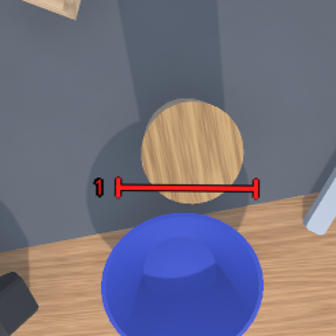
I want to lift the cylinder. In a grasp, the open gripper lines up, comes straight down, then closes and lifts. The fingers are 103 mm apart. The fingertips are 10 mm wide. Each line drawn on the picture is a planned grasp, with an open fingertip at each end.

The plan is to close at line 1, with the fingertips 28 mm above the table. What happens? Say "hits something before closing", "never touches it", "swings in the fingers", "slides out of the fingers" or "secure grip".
slides out of the fingers
